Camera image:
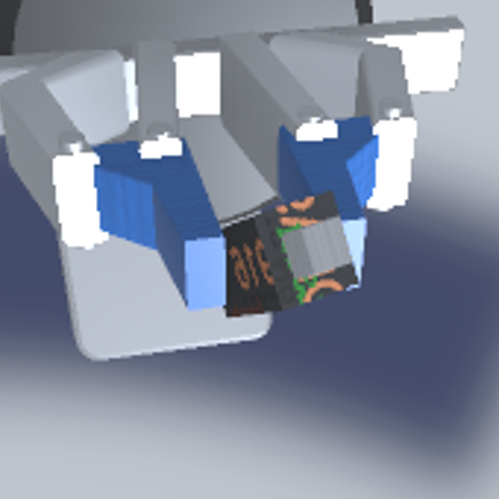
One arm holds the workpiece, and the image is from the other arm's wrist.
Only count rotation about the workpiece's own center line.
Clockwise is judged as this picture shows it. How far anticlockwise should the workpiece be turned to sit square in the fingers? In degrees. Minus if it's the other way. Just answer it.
-11

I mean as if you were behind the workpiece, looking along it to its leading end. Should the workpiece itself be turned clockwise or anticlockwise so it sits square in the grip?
Anticlockwise
